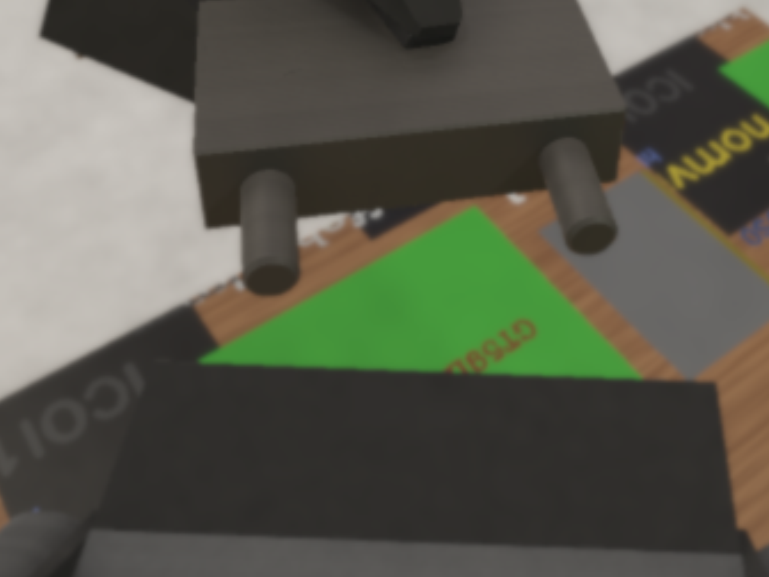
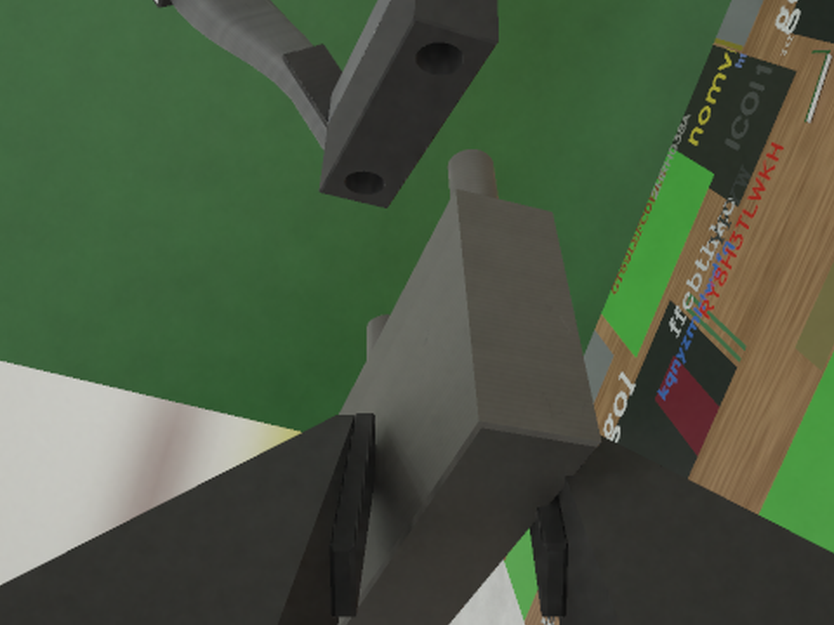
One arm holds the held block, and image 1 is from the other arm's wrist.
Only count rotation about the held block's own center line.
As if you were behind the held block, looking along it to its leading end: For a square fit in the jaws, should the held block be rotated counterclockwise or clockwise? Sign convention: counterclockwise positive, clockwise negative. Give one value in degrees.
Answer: 21

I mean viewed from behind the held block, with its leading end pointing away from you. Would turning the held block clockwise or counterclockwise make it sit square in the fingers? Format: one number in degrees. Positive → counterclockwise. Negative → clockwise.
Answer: 21

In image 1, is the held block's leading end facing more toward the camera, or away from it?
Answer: toward

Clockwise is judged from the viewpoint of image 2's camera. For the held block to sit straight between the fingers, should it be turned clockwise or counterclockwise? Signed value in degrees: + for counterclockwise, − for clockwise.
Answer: 21
